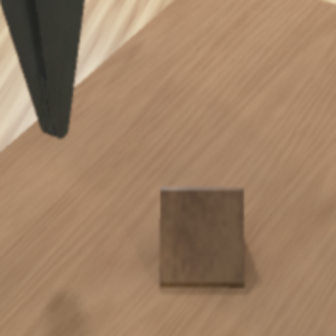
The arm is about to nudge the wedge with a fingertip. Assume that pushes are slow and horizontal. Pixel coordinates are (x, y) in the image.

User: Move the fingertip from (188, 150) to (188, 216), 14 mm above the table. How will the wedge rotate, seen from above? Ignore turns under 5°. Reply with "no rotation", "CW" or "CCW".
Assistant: CCW
